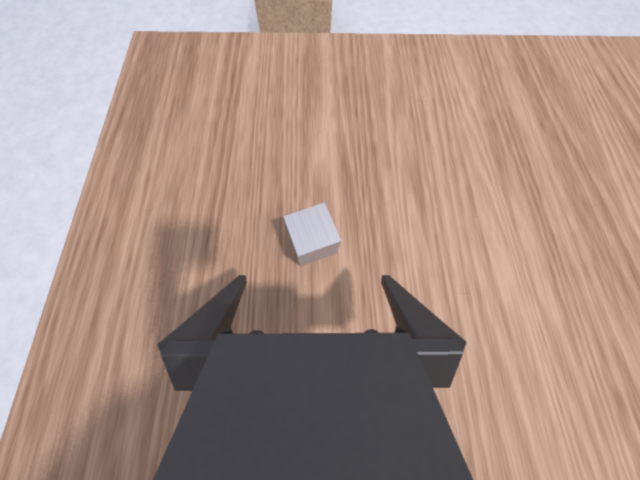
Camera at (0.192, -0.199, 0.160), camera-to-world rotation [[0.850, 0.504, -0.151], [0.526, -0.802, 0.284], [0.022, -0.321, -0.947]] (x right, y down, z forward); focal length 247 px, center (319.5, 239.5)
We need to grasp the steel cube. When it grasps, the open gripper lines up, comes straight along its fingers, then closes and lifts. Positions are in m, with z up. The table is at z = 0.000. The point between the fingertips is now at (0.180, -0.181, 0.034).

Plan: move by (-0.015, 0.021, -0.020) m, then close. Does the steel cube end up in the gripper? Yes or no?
Yes

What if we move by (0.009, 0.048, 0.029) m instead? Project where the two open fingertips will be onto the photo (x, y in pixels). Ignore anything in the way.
(312, 187) and (464, 188)
